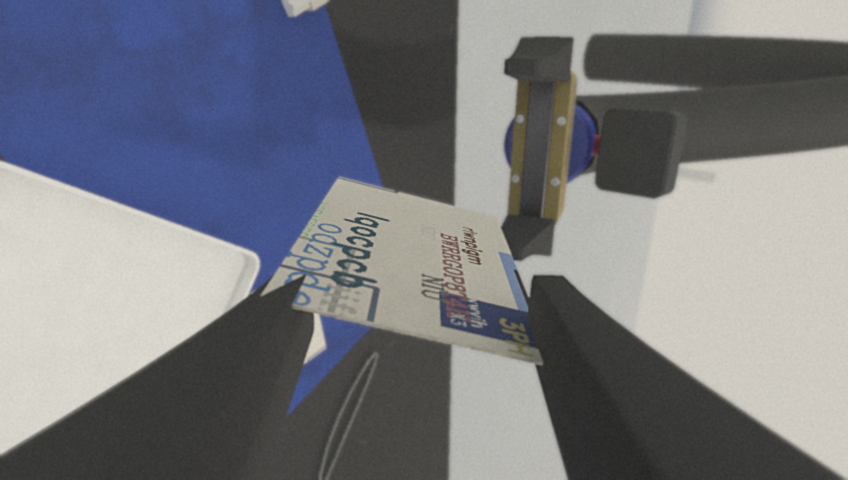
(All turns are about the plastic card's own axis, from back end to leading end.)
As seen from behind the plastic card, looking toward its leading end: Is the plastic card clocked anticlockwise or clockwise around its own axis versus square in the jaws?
Clockwise
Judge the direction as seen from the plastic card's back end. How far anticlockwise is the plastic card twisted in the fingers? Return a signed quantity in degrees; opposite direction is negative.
-14
